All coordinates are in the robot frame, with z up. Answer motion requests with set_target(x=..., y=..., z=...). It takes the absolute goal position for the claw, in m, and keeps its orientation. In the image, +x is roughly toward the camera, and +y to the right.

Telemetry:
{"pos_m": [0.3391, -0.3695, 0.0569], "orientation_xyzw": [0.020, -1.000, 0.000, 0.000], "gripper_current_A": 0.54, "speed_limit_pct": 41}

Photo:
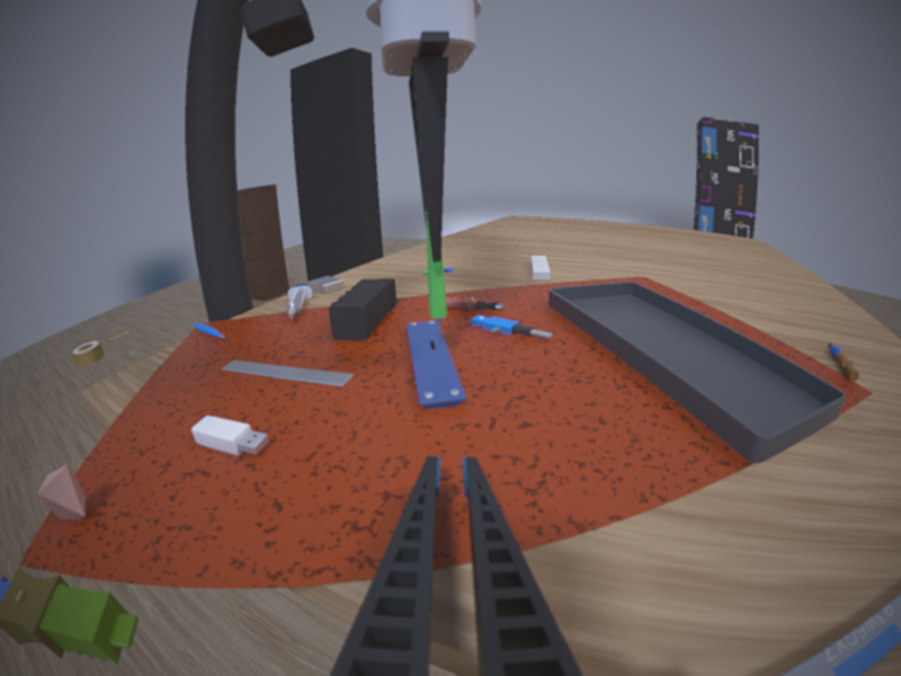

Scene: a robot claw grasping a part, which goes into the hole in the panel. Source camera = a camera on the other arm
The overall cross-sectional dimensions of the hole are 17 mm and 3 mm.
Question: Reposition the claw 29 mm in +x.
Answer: set_target(x=0.3681, y=-0.3695, z=0.0569)
